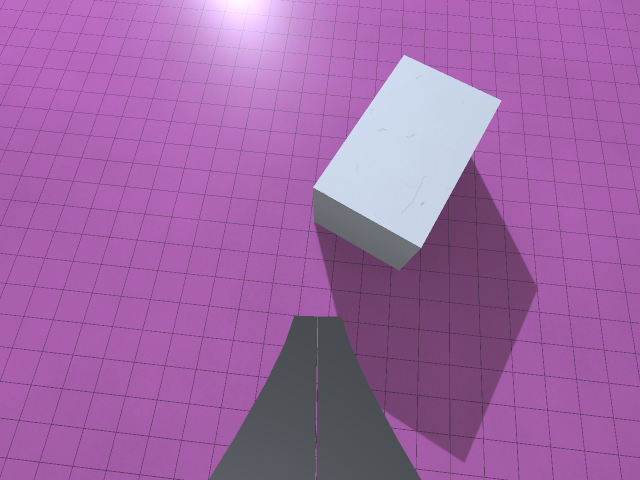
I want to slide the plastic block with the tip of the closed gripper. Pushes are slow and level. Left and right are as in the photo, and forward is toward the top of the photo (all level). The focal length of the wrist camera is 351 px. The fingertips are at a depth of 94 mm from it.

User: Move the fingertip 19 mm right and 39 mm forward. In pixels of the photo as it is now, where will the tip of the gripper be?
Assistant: (382, 201)

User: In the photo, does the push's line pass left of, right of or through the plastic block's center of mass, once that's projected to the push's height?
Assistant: Through it

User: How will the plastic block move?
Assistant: It slides along with almost no turn.

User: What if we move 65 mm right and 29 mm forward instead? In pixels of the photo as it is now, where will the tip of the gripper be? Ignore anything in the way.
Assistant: (540, 232)
